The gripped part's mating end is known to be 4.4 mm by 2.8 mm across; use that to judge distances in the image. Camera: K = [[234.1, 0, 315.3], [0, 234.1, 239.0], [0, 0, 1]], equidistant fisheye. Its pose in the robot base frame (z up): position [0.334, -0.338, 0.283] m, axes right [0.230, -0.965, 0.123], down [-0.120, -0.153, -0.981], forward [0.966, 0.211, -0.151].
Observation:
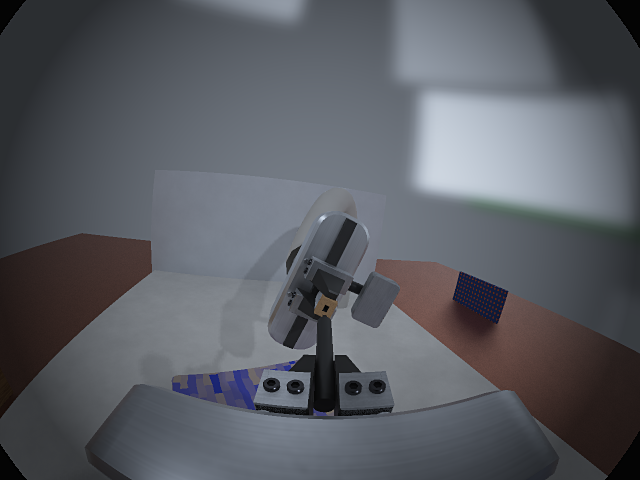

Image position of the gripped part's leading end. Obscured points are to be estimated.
(324, 317)
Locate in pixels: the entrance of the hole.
(325, 308)
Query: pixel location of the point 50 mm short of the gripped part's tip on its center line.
(324, 369)
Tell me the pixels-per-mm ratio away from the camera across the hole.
1.4
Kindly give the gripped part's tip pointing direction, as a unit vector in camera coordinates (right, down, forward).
[0.03, -0.19, 0.98]
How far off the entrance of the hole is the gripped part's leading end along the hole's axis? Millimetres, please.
10.1 mm
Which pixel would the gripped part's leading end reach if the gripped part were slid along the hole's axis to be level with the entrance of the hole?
(324, 312)
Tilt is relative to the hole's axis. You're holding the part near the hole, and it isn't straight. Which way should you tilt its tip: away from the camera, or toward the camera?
away
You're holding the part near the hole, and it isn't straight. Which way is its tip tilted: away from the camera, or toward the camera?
toward
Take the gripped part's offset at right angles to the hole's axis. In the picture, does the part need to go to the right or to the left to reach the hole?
It needs to go to the right.
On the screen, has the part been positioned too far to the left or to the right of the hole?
It has been positioned too far to the left.
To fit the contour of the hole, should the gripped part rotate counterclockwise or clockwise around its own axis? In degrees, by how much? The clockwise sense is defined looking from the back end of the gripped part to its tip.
Hard to tell from this view: probably between 32° clockwise and 8° counterclockwise. A closer look or another angle would help.
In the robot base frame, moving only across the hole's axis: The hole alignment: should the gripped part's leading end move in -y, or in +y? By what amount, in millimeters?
-y, 0.7 mm
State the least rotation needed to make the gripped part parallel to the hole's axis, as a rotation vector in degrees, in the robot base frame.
[-2, 9, -2]
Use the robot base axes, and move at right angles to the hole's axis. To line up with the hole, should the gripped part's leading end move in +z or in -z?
+z
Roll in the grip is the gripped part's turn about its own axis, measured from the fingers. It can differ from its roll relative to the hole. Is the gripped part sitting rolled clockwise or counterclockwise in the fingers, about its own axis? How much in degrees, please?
Hard to tell from this view: somewhere between 18° clockwise and 22° counterclockwise. A closer look or another angle would help.
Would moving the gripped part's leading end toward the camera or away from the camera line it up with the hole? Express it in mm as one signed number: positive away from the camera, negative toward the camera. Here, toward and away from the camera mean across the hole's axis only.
-2.9
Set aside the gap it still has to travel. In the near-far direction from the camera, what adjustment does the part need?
Move it nearer the camera.
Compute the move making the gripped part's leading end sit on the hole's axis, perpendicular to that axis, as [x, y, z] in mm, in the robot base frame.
[0.5, -0.7, 3.0]
